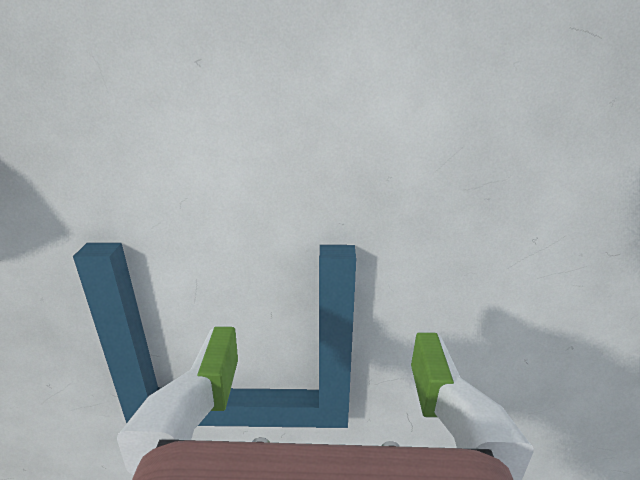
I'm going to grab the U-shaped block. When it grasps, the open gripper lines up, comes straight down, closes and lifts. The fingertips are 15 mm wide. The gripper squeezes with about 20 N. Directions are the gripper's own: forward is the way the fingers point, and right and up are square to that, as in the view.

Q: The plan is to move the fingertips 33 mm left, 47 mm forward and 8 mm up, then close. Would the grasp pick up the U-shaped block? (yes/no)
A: no
